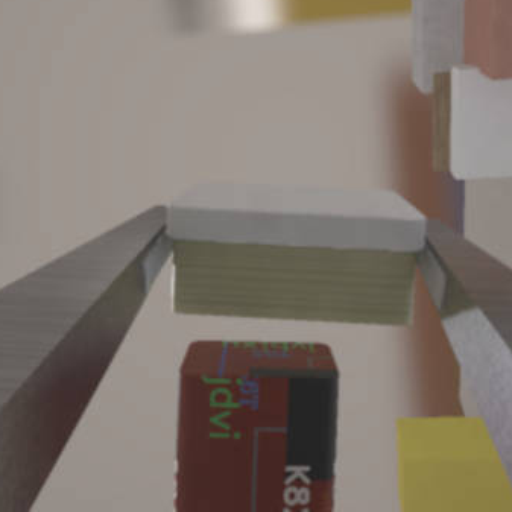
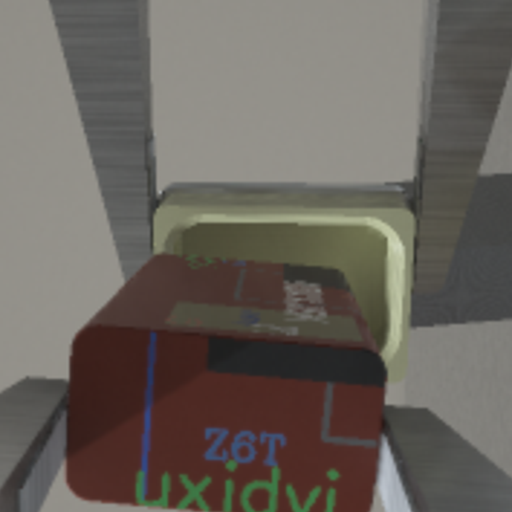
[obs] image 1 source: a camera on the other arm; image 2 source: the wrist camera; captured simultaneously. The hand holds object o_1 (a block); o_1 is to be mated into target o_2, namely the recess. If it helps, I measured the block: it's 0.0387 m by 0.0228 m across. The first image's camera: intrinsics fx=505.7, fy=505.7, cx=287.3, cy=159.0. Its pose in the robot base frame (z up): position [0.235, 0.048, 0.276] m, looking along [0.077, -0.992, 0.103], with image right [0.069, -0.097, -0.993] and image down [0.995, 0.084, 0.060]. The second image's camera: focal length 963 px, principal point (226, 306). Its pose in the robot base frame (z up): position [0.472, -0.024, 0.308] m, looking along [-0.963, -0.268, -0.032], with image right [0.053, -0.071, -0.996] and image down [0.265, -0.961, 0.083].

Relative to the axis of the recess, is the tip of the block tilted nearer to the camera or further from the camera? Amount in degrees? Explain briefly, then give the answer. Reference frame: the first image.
Tip at (260, 356)
30 mm back along its center line: (255, 473)
If it were straight, that would be at (255, 466)
The difference has a component of 7.5 px nearer to the camera
At about 2.7 px/mm, that's 7.5 / 2.7 = 2.8 mm
Its tail end leans asin(2.8 / 30) = 5° that way, so its tip points further from the camera
=> Further, 5°
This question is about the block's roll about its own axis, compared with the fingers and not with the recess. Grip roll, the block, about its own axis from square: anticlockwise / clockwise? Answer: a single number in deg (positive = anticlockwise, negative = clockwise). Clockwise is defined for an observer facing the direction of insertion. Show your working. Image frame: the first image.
Across its tip, its midline runs from (184, 355) to (334, 358)
Square in the fingers, that would run from (184, 355) to (334, 358)
So it's rolled about 0°
=> 0
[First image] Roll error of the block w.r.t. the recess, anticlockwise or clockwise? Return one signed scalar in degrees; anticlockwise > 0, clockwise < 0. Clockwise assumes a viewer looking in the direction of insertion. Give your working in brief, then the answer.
Across its tip, its midline runs from (184, 355) to (334, 358)
Matched to the recess, that would run from (185, 353) to (335, 360)
So it's rolled about 4° clockwise
=> -4
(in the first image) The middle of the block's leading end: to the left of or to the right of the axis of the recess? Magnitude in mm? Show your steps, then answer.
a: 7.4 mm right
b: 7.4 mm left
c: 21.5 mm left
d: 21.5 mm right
Tip at (260, 356), recess at (292, 290)
Gap along the axis ≈ 18.0 mm
Pushed straight in, it lands at (263, 288)
Its miss has a component of 29.1 px to the left
Scale that way ≈ 3.93 px/mm
Offset = 29.1 / 3.93 = 7.4 mm
=> b
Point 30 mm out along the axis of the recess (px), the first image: (286, 402)
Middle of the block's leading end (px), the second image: (242, 319)
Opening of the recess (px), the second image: (281, 296)
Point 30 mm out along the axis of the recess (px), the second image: (280, 340)
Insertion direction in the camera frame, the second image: [0.06, -0.27, 0.96]
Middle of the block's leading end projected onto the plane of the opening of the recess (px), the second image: (246, 294)
